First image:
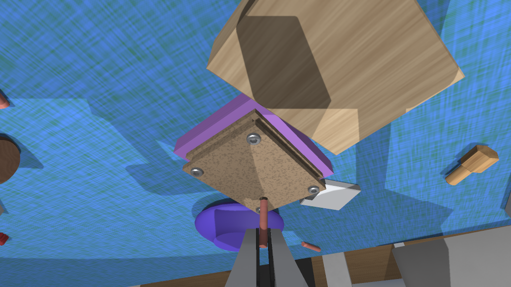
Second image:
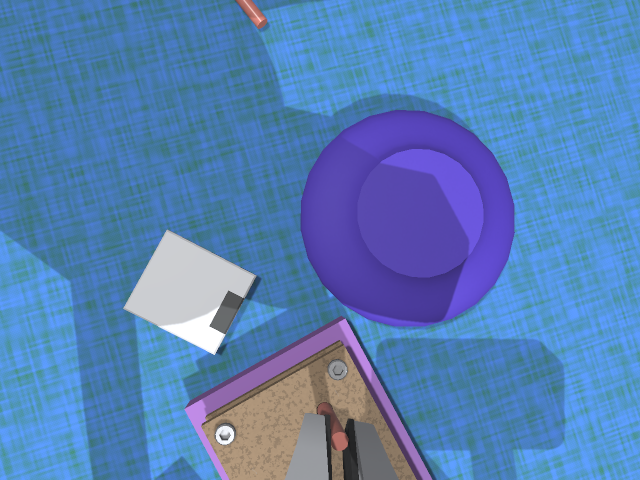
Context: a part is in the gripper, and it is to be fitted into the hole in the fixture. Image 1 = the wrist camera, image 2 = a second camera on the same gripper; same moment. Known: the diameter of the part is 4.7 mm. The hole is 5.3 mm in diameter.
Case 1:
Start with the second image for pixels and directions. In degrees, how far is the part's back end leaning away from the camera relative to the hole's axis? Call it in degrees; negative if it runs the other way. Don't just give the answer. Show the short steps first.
Tip at (324, 410)
20 mm back along its center line: (335, 432)
If it were straight, that would be at (332, 431)
The difference has a component of 1.6 px farther from the camera
At about 3.76 px/mm, that's 1.6 / 3.76 = 0.4 mm
Its back end leans asin(0.4 / 20) = 1° that way, so its tip points closer to the camera
Answer: 1
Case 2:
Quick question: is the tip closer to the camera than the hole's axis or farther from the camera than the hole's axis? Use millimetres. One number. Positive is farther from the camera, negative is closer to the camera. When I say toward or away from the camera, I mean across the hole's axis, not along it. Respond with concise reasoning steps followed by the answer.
The second image: tip at (324, 410), hole at (324, 410)
The first image: tip at (264, 201), hole at (263, 198)
Let g be the gap along the axis, d the offset away from the second image's camera, and s the offset to the right in the second image
s ≈ 0.0 mm
In the second image it looks -0.1 mm out along the axis: 0.29 g + 0.96 d = -0.1
In the first image it looks 1.6 mm out along the axis: 0.86 g - 0.44 d + 0.24 s = 1.6
Solving: g = 1.6 mm, d = -0.6 mm
Answer: -0.6
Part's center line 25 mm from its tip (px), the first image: (263, 242)
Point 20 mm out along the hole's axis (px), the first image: (264, 230)
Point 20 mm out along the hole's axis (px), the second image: (332, 431)
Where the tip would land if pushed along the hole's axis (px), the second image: (324, 408)
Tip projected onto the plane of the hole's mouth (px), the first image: (263, 199)
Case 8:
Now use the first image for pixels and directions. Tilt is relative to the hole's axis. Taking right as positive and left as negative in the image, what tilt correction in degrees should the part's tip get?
-2°
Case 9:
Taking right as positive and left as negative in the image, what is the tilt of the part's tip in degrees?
2°
